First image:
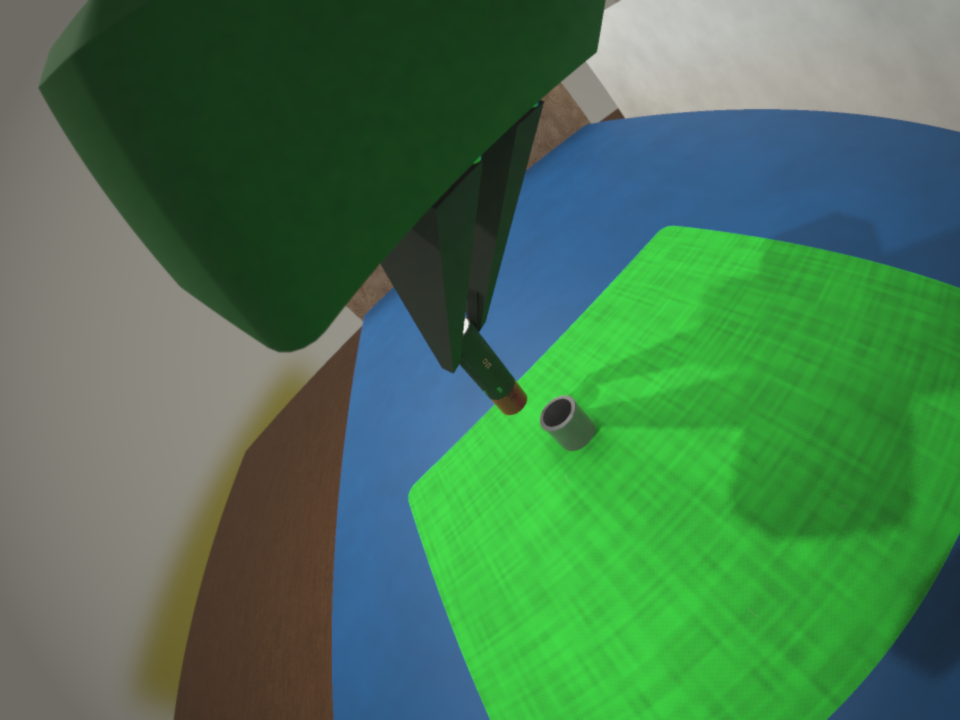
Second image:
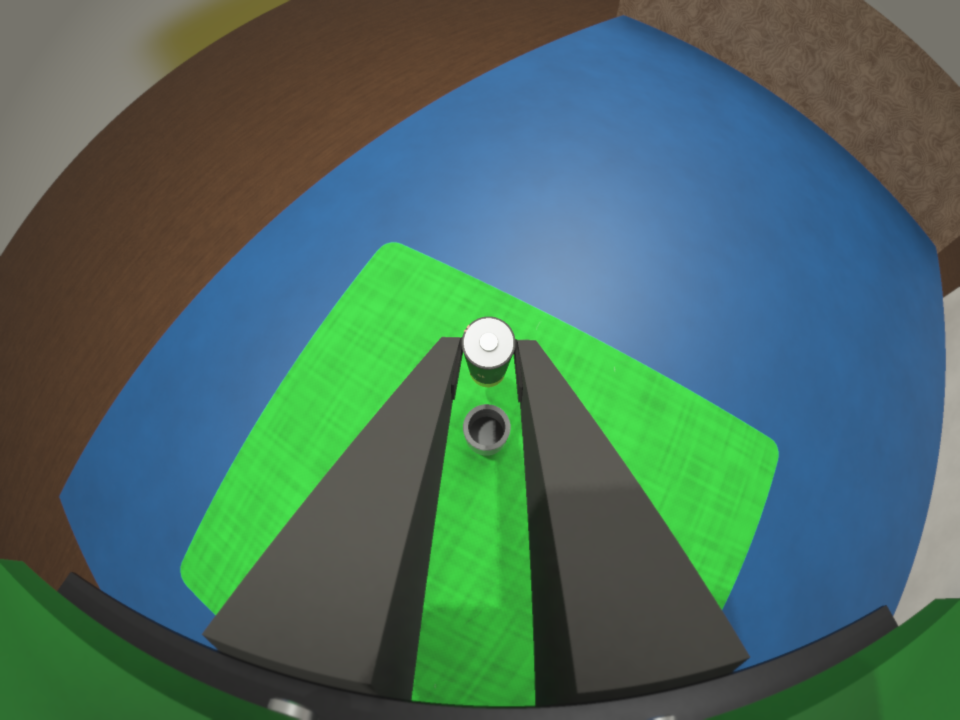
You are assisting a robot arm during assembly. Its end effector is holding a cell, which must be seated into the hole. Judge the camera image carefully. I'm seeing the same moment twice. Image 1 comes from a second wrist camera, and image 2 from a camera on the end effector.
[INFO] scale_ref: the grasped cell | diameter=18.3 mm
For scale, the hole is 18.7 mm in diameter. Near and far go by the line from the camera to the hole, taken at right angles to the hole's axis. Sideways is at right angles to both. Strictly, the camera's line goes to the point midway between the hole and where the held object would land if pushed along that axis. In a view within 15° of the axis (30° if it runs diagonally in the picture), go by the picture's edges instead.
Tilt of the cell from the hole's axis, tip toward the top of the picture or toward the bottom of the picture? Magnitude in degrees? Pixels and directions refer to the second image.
Up, 10.7 deg
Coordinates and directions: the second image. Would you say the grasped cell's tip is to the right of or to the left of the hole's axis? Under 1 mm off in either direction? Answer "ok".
ok
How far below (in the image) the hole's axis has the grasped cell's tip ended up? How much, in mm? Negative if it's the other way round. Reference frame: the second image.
-28
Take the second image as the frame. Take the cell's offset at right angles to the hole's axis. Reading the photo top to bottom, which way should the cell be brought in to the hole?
Toward the bottom
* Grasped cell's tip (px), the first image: (513, 402)
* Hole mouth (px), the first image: (557, 412)
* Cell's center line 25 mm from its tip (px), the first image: (493, 378)
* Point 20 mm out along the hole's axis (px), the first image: (537, 391)
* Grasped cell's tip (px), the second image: (487, 369)
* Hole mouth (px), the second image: (486, 427)
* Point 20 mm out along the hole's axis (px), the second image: (487, 419)
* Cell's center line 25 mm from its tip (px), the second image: (487, 361)
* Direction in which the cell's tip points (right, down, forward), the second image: [0.01, 0.16, 0.99]
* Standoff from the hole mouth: 9 mm
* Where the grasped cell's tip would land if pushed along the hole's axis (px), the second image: (487, 374)
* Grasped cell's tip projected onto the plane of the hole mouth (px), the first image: (522, 410)
